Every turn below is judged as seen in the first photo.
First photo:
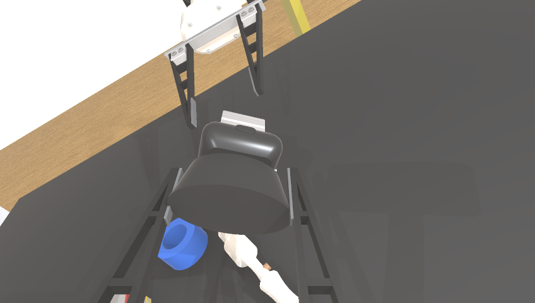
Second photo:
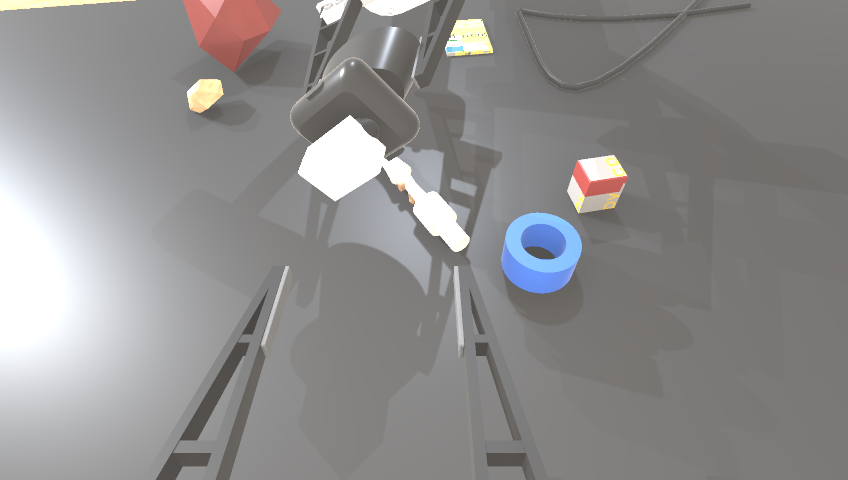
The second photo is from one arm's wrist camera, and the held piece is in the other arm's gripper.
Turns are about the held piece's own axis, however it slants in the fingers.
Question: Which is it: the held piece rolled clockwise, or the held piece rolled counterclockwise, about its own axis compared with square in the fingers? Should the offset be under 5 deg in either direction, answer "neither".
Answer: Clockwise
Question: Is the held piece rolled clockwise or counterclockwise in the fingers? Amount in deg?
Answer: Clockwise, 15 deg
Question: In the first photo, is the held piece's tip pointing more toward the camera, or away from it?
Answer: Away
